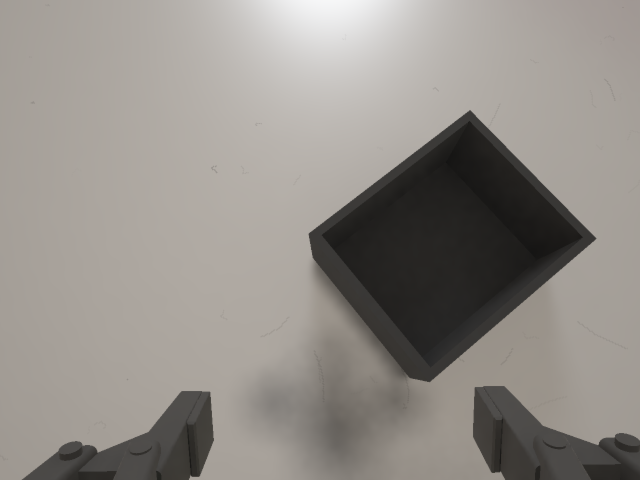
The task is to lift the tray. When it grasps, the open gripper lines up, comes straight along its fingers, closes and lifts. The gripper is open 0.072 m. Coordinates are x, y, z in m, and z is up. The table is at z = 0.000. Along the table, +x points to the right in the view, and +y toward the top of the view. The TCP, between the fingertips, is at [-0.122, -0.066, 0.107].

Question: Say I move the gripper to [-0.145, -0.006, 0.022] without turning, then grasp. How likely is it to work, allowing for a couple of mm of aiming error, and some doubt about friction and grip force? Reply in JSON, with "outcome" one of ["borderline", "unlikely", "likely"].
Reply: {"outcome": "borderline"}

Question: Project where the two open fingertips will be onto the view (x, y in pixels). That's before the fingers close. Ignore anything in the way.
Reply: [215, 267] and [363, 263]
